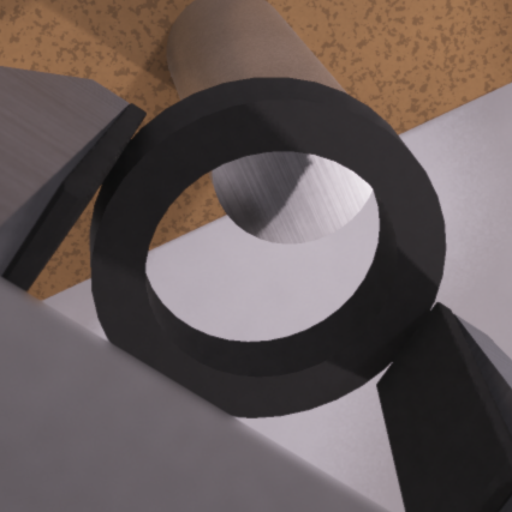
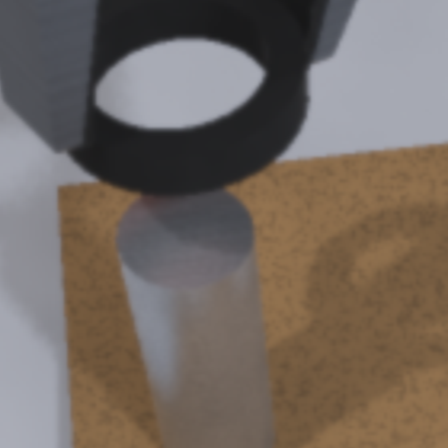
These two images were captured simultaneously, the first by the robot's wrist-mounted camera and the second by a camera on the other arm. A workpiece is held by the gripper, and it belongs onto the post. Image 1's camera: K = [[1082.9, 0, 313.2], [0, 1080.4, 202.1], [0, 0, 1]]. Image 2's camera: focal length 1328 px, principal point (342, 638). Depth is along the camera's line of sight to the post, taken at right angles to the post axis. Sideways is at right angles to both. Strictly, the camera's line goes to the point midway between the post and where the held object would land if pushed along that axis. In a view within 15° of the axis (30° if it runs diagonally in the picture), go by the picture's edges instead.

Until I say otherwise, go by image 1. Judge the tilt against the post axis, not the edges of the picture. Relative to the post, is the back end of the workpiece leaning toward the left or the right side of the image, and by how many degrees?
Toward the left side, 1.7 degrees
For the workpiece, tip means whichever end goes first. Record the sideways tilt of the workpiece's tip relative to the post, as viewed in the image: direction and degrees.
Right, 1.7°
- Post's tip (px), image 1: (297, 166)
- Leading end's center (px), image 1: (262, 238)
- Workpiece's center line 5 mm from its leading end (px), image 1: (270, 258)
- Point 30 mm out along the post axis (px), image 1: (355, 265)
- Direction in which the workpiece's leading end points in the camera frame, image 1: [-0.21, -0.42, 0.89]
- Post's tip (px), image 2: (185, 234)
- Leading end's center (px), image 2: (181, 102)
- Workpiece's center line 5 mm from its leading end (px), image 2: (177, 75)
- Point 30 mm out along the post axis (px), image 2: (160, 86)
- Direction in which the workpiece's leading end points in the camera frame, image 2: [0.03, 0.45, 0.89]
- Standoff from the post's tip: 0.0195 m
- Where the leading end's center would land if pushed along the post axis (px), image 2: (195, 196)
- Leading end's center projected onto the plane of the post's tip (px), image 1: (235, 176)
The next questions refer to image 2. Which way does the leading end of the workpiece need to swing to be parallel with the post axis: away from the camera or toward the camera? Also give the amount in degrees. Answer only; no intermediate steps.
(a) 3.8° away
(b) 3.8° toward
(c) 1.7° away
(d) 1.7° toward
c
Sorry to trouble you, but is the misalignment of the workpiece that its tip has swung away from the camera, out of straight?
No
